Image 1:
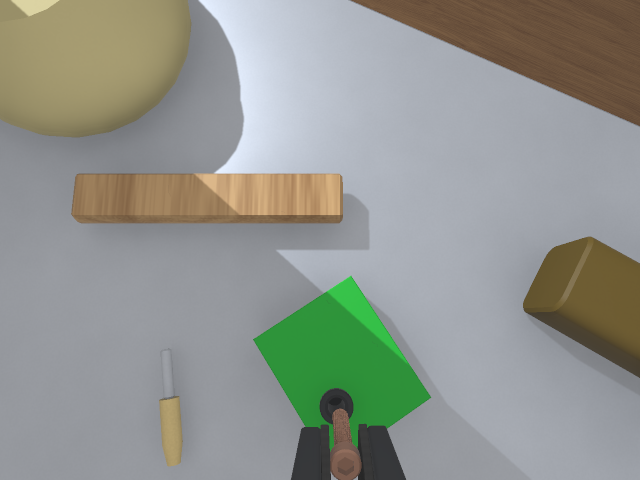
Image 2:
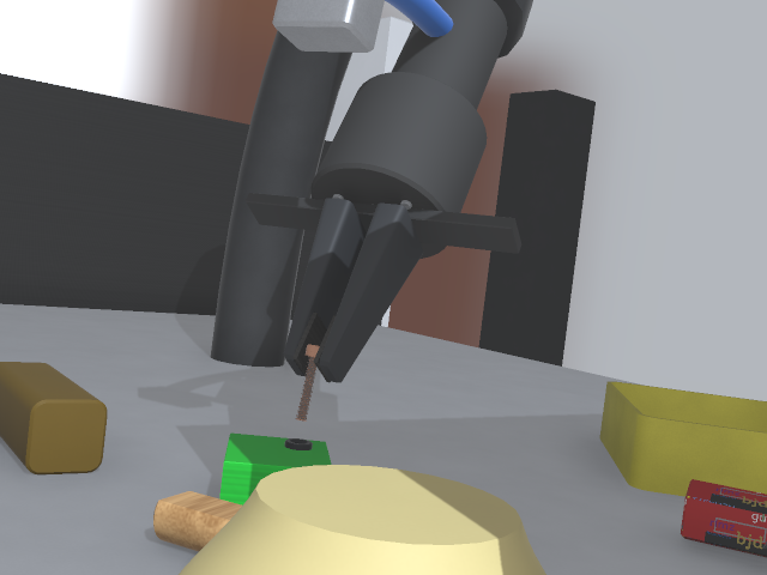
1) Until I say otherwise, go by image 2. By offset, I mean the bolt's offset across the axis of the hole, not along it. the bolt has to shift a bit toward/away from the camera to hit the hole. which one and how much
toward, 1 mm
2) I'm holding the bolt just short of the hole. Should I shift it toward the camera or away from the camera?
I should shift it toward the camera.
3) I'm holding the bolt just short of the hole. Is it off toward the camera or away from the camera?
It's off away from the camera.
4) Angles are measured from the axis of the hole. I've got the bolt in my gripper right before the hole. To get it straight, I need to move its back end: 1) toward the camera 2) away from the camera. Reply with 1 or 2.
1
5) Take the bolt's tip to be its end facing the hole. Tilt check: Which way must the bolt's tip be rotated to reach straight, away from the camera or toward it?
The tip must be rotated 8.0° away from the camera.
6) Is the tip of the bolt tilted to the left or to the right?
The tip is tilted to the left.
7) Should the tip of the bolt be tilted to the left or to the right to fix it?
The tip should be tilted to the right.
